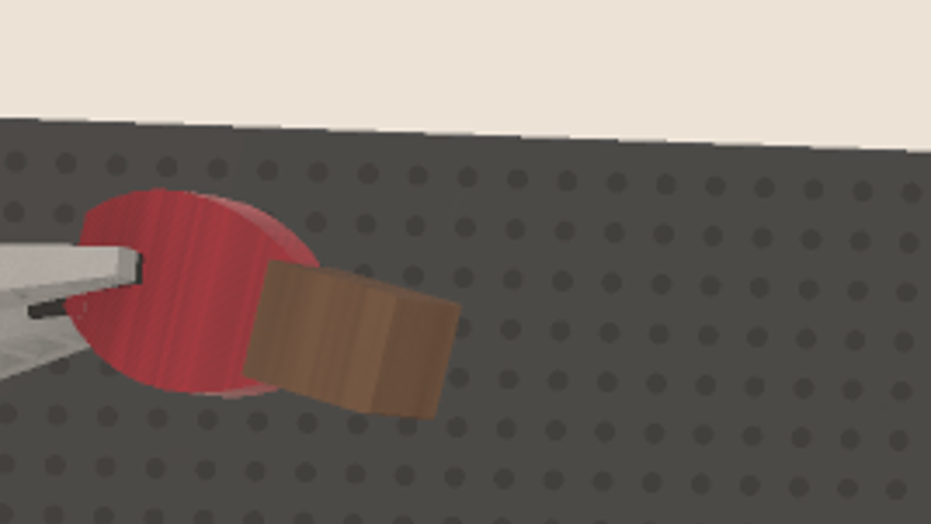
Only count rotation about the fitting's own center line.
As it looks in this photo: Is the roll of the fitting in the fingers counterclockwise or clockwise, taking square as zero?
Counterclockwise
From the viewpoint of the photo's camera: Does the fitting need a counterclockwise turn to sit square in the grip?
No
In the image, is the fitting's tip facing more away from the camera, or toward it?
Toward
